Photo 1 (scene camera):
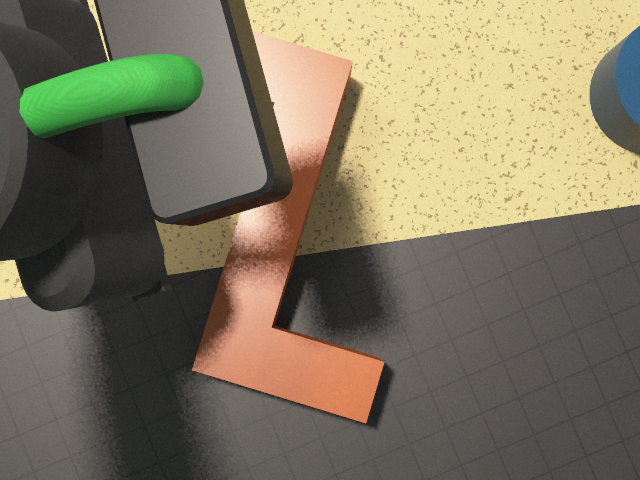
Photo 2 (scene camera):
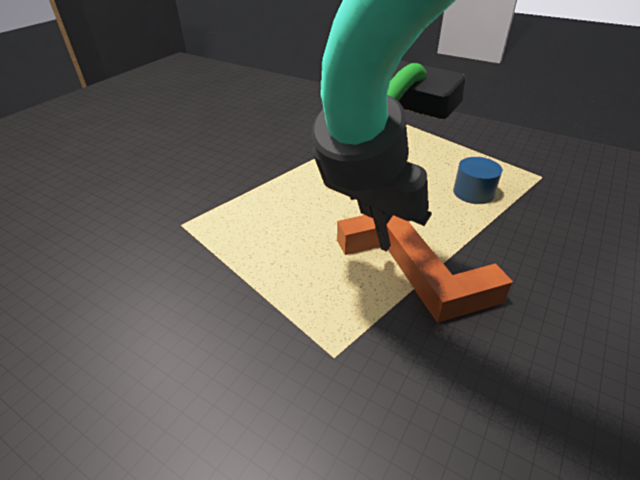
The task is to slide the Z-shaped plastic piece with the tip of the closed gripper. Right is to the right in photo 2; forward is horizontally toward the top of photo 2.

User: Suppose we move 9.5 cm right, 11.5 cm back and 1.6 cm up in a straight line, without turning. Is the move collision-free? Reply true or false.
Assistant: false
